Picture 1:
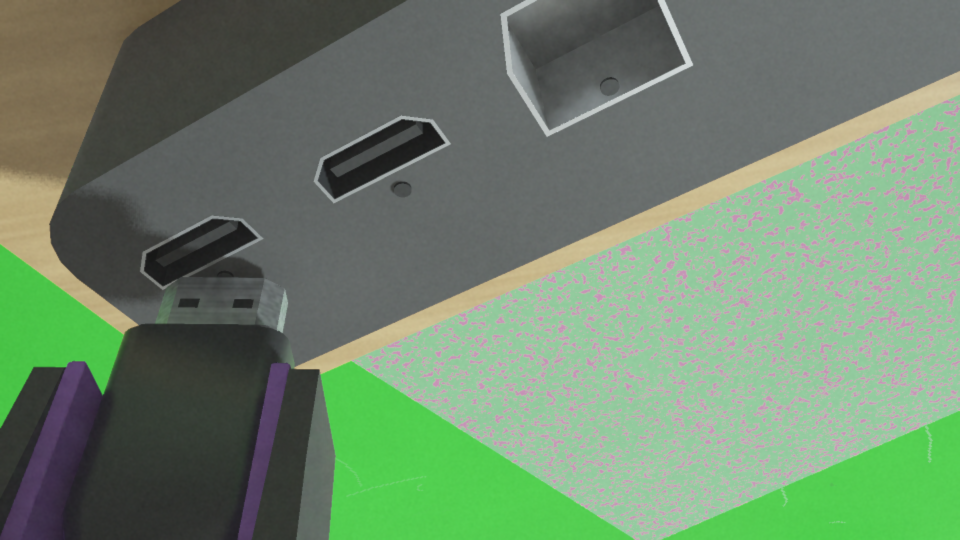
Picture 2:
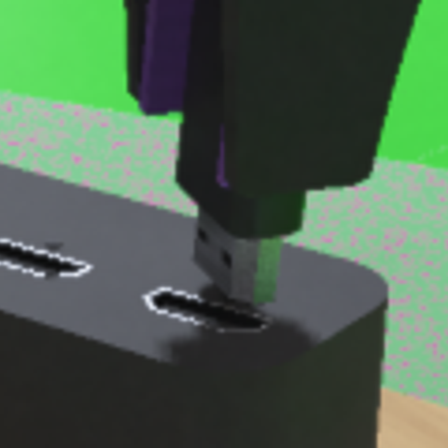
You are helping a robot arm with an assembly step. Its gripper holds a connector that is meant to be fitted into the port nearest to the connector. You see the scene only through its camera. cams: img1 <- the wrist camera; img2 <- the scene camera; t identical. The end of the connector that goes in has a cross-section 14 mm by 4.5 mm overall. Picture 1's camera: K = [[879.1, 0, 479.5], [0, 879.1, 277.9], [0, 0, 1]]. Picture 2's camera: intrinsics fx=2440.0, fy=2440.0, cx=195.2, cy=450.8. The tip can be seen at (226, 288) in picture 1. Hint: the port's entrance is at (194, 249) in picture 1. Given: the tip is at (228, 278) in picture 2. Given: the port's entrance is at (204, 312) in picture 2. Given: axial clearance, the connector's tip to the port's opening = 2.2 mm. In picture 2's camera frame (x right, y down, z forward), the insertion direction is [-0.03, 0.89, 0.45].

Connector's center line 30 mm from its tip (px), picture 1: (168, 520)
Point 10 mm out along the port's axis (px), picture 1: (180, 312)
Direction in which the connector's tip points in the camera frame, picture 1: [-0.01, -0.74, 0.68]
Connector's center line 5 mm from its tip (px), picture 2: (233, 239)
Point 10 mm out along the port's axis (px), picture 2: (207, 230)
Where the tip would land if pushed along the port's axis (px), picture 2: (227, 296)
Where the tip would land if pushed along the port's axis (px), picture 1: (229, 275)
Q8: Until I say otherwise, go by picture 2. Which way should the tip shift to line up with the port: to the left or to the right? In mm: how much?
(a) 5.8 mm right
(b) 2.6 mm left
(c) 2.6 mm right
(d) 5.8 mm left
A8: b
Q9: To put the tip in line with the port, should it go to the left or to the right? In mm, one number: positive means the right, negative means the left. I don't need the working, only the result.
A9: -2.6
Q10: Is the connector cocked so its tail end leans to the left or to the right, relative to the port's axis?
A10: Right
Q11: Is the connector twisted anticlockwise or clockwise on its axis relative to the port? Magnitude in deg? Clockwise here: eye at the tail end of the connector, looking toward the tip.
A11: Clockwise, 30°
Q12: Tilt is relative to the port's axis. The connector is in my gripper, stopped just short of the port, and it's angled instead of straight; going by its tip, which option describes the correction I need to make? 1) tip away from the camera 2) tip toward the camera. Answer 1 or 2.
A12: 2
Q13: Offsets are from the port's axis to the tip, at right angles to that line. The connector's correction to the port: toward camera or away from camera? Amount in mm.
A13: Toward camera, 4.9 mm.
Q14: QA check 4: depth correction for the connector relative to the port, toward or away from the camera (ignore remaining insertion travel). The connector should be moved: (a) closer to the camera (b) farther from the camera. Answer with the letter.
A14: a
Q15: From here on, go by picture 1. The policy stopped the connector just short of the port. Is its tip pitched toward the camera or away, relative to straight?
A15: Its tip is pitched toward the camera.
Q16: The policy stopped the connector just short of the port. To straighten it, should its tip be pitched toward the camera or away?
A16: Its tip should be pitched away from the camera.
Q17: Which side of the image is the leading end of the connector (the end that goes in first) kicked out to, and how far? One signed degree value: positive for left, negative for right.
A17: -3°
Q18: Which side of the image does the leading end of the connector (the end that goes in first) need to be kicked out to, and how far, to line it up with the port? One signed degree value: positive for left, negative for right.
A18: 3°
